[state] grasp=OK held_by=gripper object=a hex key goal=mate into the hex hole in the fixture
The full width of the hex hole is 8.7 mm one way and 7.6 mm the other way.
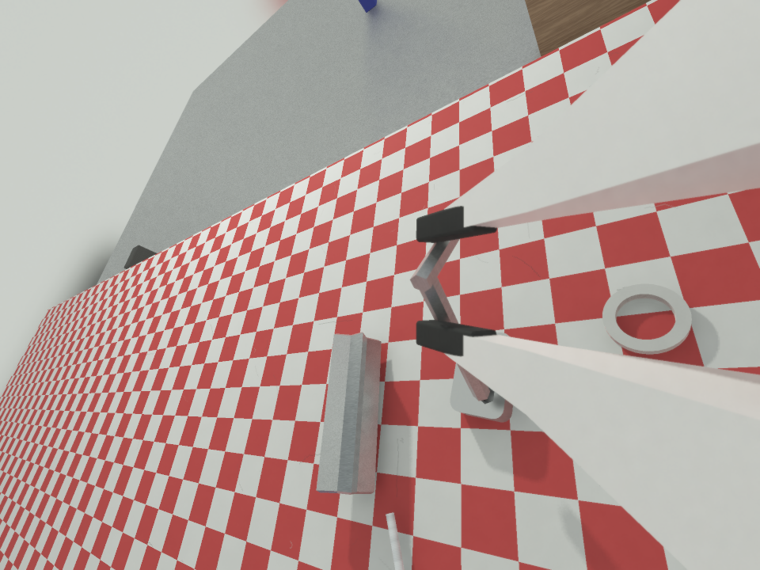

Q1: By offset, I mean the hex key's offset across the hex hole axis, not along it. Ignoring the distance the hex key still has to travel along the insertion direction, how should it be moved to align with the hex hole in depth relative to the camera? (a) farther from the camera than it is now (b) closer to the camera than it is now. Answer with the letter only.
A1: a
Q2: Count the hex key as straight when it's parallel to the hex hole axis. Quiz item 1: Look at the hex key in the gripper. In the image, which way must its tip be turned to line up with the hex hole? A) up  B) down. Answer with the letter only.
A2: A
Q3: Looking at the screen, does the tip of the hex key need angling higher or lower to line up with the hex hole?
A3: Higher
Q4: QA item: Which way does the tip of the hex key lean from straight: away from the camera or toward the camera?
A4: The tip leans 8° toward the camera.
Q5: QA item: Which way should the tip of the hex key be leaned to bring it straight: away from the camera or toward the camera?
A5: The tip should be leaned 8° away from the camera.
